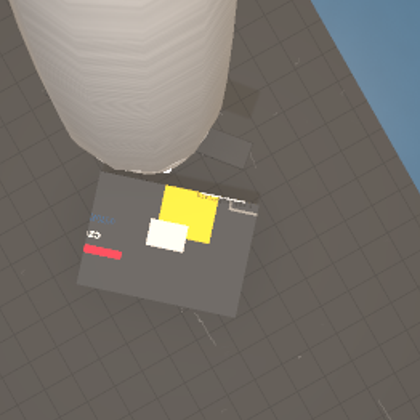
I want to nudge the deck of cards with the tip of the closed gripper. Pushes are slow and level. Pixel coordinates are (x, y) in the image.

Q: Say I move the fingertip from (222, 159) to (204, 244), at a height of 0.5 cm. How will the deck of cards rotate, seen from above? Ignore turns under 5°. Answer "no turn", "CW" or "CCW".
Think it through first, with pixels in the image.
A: In the image, it goes mostly down.
The center of mass is at (167, 243).
The push's line passes right of the center of mass.
Pushing down, right of the center of mass, turns it clockwise.
Answer: CW
